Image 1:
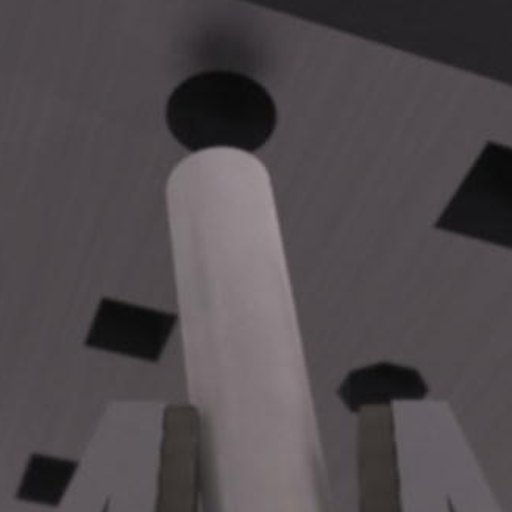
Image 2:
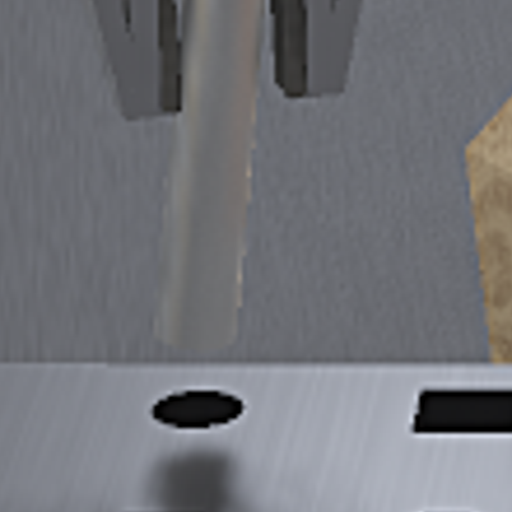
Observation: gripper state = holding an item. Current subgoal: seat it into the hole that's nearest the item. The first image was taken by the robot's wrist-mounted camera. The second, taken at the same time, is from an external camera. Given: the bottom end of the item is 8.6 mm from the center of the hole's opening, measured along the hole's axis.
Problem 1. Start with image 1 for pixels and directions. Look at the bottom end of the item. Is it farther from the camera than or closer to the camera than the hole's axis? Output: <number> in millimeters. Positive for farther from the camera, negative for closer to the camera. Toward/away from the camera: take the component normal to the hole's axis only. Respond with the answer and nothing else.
0.6
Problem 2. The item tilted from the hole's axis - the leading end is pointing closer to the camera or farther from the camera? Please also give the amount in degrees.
farther, 1 deg
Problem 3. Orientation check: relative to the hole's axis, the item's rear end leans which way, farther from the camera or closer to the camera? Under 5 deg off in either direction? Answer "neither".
neither
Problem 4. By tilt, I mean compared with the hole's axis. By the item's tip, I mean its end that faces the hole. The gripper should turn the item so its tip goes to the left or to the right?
So the tip goes to the right.
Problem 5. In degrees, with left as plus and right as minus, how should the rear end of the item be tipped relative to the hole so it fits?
+8°
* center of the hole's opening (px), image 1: [221, 116]
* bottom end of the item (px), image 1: [218, 188]
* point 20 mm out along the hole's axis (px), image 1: [212, 284]
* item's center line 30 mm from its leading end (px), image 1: [263, 483]
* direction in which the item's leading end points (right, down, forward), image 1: [-0.13, -0.75, 0.65]
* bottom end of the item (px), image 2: [194, 335]
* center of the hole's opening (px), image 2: [197, 409]
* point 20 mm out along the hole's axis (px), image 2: [188, 231]
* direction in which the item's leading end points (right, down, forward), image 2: [-0.09, 0.95, 0.30]
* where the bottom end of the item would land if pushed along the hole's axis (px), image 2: [198, 411]
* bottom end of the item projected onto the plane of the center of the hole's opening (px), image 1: [221, 121]
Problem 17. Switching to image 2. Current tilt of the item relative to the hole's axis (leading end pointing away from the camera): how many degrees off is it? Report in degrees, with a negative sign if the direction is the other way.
-2
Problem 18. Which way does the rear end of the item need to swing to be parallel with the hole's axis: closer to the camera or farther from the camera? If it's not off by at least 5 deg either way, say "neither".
neither
